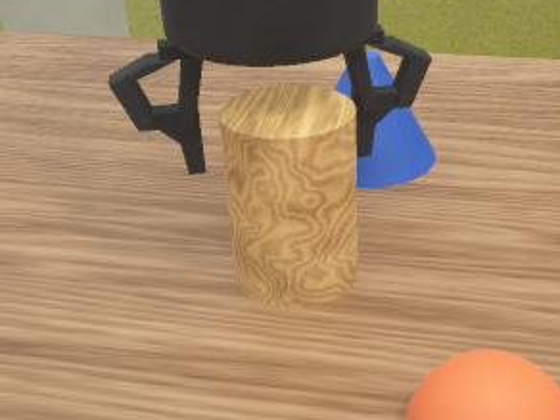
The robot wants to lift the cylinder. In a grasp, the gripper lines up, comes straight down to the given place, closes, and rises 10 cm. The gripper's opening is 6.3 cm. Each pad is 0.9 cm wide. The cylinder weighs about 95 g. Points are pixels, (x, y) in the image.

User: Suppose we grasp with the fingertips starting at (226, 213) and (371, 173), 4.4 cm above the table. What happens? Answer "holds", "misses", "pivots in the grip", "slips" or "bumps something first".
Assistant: holds
